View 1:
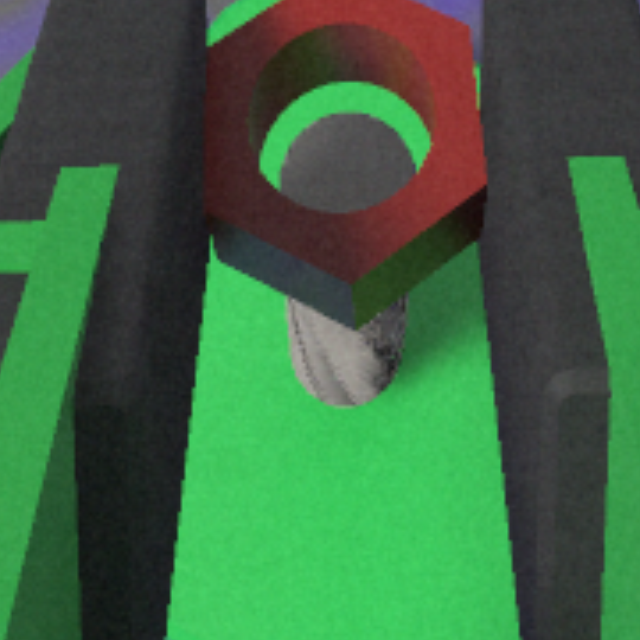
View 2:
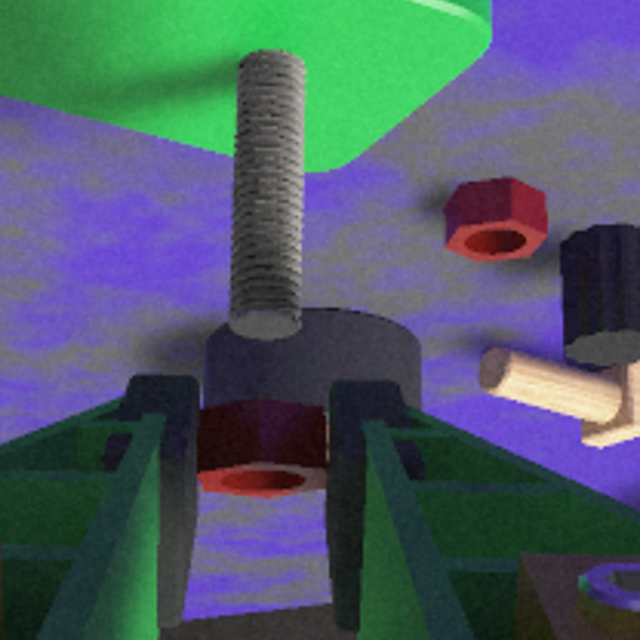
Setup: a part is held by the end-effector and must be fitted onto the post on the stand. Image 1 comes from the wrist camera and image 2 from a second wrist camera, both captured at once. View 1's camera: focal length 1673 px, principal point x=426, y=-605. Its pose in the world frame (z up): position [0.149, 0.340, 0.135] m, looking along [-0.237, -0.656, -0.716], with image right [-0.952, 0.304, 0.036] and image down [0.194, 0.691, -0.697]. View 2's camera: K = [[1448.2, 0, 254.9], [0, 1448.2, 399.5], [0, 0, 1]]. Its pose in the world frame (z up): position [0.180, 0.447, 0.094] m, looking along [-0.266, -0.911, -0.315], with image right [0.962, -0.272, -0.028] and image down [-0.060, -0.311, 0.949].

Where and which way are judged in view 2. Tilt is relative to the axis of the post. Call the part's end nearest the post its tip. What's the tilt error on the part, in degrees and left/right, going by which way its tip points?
2.3° left

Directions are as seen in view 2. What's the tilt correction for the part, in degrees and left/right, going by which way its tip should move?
2.3° right

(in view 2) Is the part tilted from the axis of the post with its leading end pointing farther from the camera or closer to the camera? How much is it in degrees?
1.0° closer

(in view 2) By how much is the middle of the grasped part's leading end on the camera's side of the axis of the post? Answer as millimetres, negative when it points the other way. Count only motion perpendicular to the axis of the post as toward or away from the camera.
+3.4

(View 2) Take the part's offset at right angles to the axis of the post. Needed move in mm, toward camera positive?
-3.4 mm
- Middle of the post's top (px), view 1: x=348, y=179
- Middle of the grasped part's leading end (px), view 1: x=347, y=169
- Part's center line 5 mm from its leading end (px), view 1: x=343, y=129
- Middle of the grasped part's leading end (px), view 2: x=262, y=416
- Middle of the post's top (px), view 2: x=264, y=327
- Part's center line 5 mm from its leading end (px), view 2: x=263, y=463
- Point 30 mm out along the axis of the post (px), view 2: x=256, y=606
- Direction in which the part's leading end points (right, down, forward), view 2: [-0.01, -0.95, 0.30]
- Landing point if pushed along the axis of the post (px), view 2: x=265, y=315
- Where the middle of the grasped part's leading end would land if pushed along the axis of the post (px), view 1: x=346, y=244
